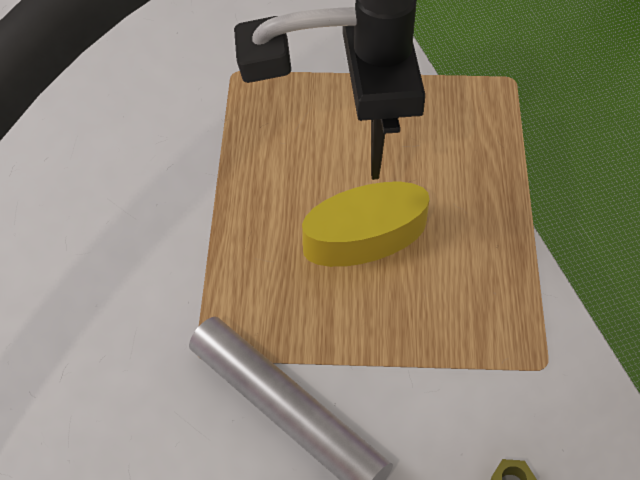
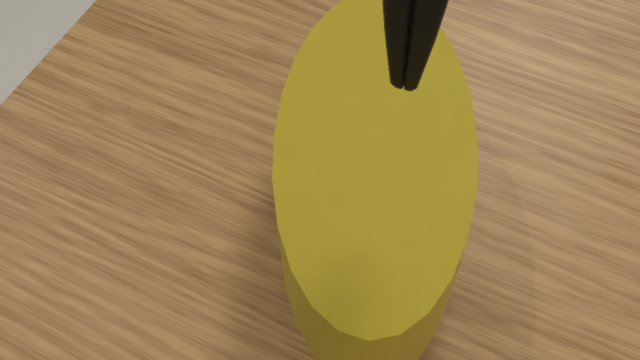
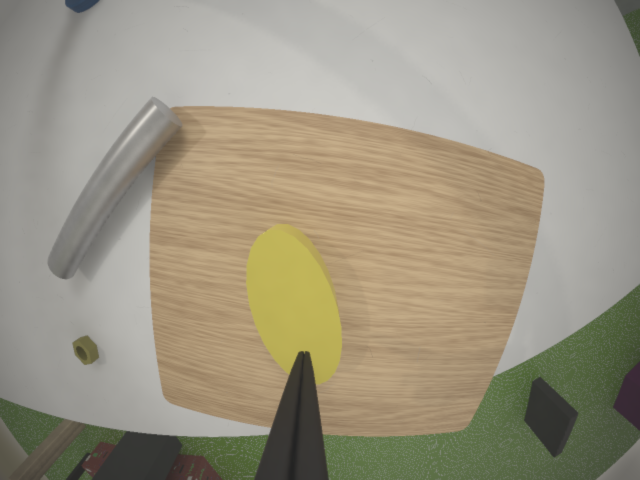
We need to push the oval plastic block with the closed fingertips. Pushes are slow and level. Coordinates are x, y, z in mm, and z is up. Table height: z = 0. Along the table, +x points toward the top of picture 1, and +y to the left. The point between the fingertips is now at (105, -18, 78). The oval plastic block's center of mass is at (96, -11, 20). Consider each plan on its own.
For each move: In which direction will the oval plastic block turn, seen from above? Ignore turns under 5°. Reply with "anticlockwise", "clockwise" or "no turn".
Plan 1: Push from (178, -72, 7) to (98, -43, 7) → clockwise
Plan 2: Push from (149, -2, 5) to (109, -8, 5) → no turn
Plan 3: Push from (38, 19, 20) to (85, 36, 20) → clockwise
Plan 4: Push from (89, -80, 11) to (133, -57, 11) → anticlockwise
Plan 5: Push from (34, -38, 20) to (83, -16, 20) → no turn
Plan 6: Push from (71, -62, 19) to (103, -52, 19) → anticlockwise
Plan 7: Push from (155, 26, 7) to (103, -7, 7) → no turn
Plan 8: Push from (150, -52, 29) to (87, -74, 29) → clockwise
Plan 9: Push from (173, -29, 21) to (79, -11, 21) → clockwise
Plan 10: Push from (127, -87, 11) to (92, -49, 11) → clockwise
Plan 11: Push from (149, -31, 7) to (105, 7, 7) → anticlockwise
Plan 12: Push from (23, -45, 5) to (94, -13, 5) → no turn
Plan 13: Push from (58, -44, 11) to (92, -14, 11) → no turn
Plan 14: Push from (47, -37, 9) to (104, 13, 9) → clockwise
